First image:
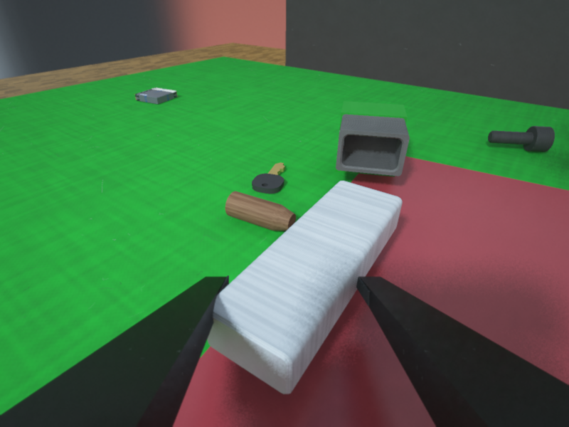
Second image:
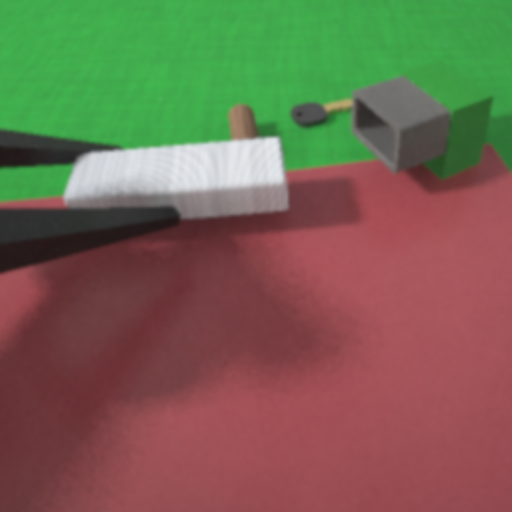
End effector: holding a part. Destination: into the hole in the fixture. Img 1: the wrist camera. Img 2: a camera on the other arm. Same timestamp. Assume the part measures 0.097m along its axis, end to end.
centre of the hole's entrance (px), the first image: (370,153)
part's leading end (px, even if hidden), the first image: (367,204)
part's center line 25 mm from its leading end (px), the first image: (346,229)
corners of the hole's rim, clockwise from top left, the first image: (344,135), (403,139), (396,171), (340,166)
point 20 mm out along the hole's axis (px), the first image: (371,168)
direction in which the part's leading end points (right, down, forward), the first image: [0.55, -0.46, 0.70]
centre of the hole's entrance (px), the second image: (373,131)
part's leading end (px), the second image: (284,172)
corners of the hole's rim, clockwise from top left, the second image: (355,97), (395,132), (392,166), (354,130)
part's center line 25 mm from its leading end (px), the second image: (228,177)
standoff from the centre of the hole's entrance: 46.4 mm
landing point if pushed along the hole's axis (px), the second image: (371,141)
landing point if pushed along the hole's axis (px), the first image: (367,163)
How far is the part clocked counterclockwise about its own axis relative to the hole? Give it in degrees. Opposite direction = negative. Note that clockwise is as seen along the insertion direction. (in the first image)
0
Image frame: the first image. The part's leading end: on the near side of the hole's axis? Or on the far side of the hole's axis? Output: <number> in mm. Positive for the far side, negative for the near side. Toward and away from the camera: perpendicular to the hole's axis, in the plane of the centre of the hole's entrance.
+6.4
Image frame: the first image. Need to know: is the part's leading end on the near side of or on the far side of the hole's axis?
far side
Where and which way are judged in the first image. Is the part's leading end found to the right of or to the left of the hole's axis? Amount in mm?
2.1 mm left
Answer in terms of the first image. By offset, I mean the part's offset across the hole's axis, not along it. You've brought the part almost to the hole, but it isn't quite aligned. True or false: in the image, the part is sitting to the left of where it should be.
True
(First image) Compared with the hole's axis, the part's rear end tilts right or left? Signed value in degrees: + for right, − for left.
-21
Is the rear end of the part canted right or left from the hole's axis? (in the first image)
left
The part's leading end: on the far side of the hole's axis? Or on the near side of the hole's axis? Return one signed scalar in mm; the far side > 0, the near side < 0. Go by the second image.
+5.2
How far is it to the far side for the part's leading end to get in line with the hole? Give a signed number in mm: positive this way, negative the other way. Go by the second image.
-5.2
